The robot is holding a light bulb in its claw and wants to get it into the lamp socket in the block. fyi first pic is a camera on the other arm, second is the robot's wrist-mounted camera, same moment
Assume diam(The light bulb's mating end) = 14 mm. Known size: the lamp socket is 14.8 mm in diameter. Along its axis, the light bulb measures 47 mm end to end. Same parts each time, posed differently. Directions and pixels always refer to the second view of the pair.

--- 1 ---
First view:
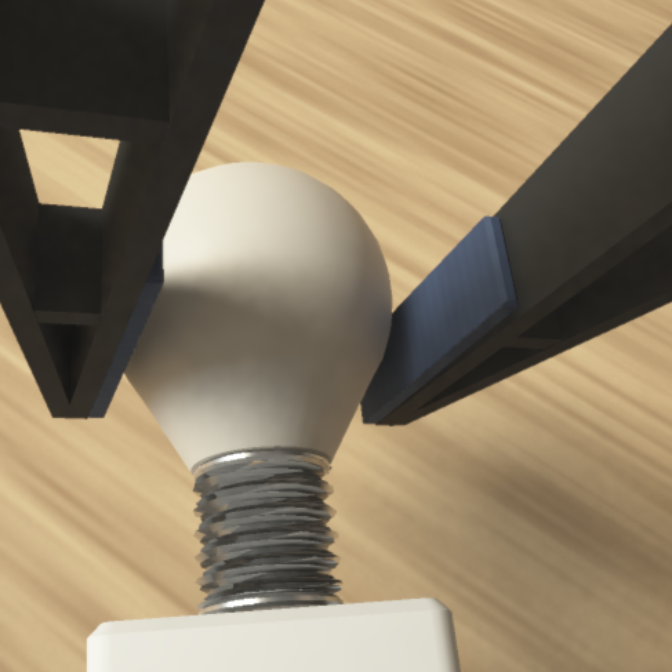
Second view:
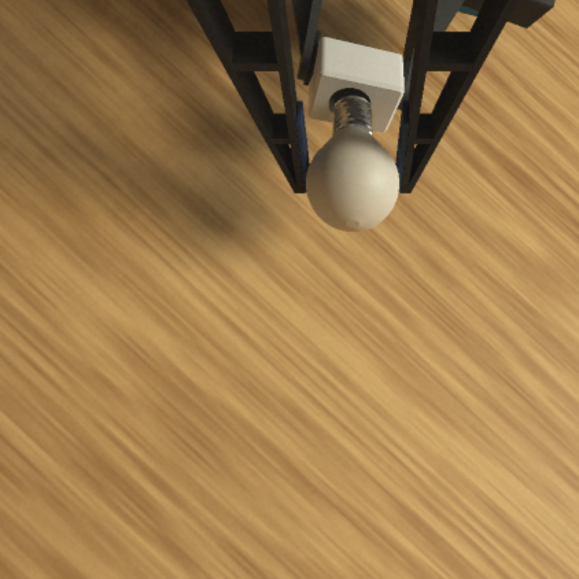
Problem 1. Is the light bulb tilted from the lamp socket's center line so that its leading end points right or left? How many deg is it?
0 degrees
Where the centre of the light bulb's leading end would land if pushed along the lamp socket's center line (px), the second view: (352,107)
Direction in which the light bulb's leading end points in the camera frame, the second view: [0.00, -0.93, 0.37]

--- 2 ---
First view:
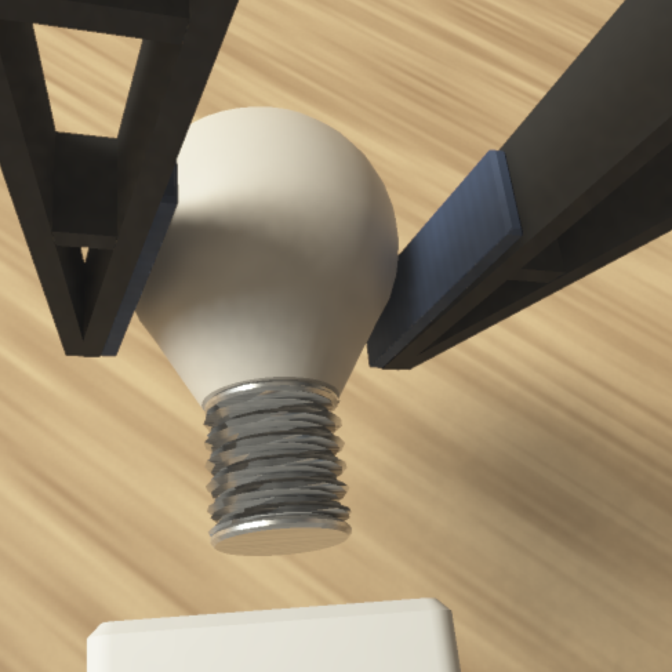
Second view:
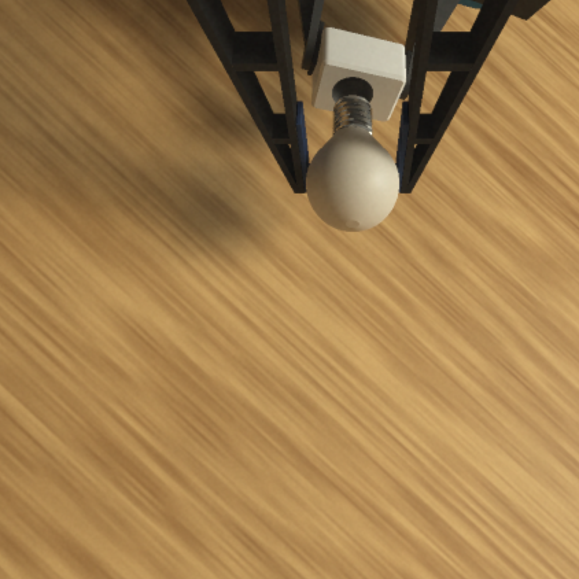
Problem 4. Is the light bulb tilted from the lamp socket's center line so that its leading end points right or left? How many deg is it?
0 degrees
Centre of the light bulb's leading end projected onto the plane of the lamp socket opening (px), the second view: (352,93)
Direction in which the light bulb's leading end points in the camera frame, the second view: [0.00, -0.93, 0.37]

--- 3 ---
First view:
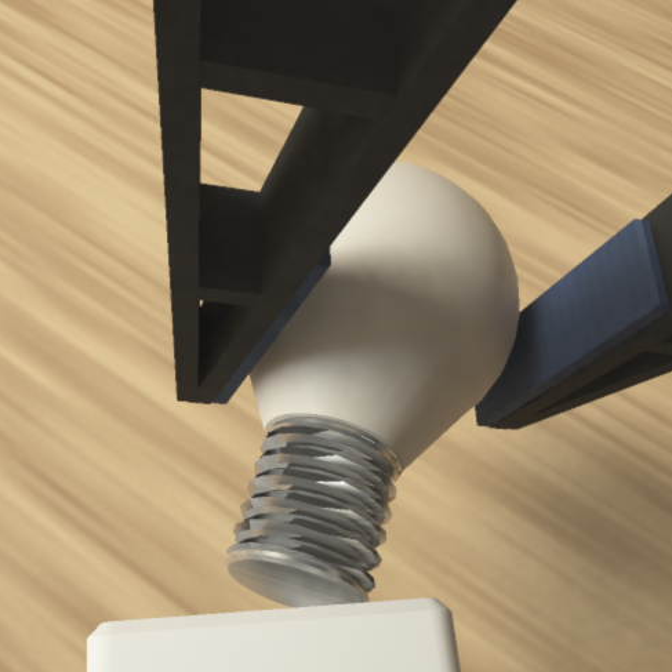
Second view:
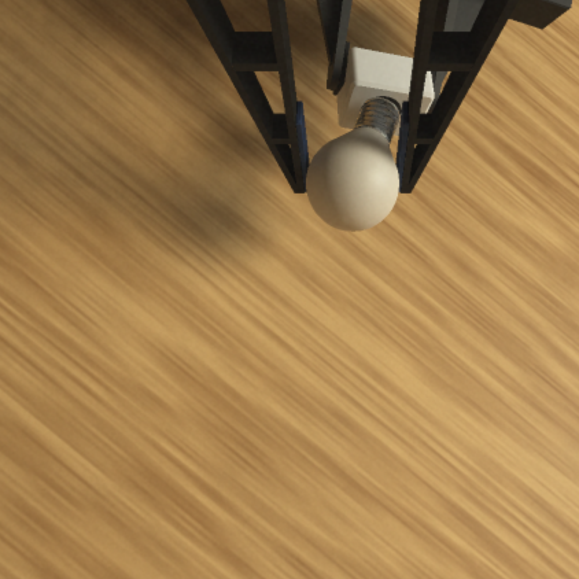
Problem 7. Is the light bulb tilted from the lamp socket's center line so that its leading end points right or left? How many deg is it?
22 degrees right
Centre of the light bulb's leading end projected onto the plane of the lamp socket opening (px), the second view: (381,106)
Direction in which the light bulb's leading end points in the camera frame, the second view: [0.32, -0.88, 0.34]

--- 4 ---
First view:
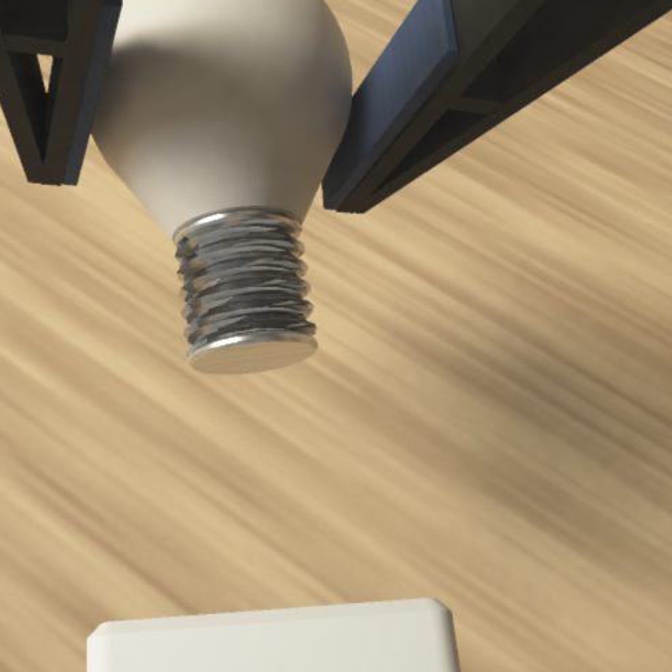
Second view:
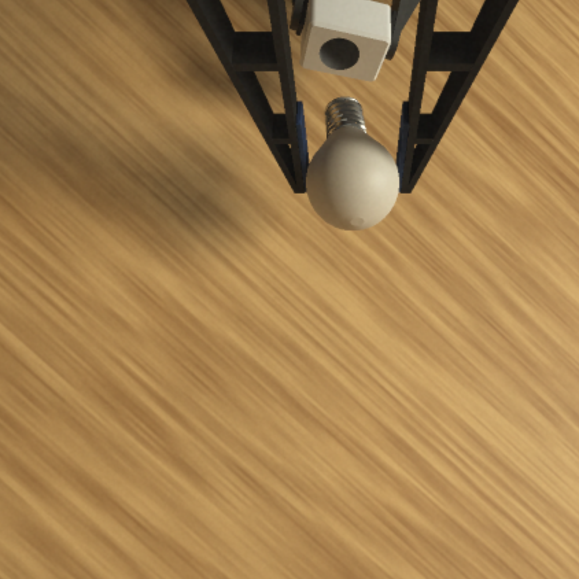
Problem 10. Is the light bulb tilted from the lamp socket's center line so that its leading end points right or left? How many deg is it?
6 degrees left
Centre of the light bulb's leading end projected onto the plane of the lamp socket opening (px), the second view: (343,53)
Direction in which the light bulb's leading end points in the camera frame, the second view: [-0.10, -0.91, 0.41]

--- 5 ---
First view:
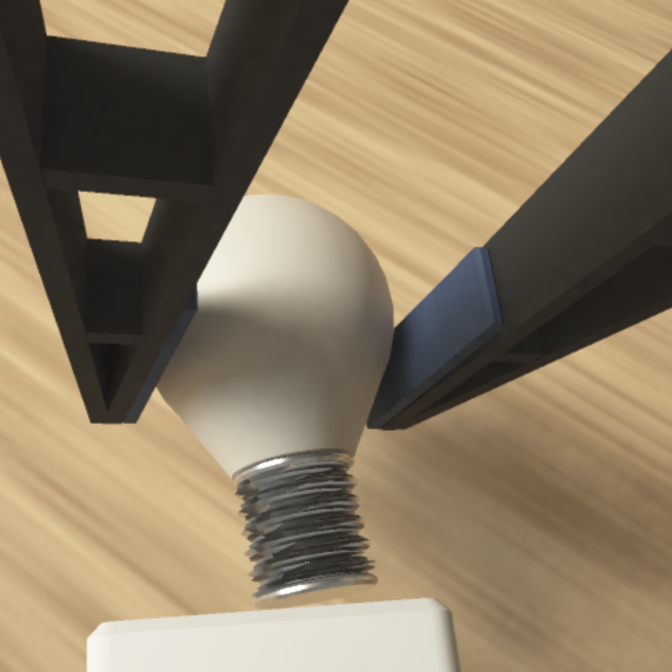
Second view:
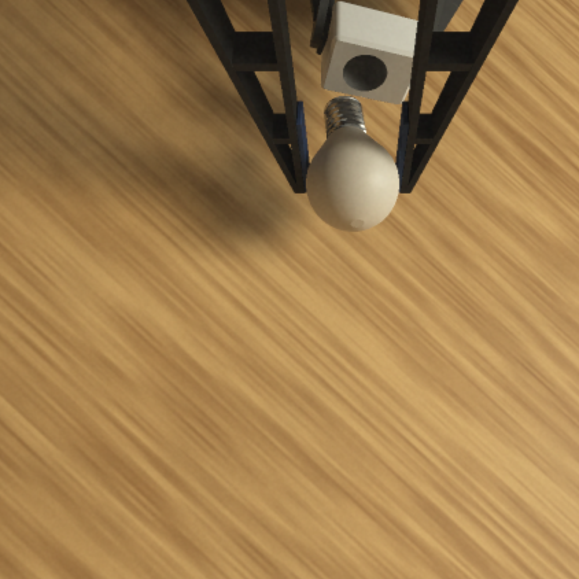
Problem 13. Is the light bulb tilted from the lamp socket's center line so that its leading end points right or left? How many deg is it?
6 degrees left
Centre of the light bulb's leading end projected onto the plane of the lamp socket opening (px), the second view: (343,101)
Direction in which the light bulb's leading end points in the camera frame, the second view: [-0.10, -0.92, 0.38]
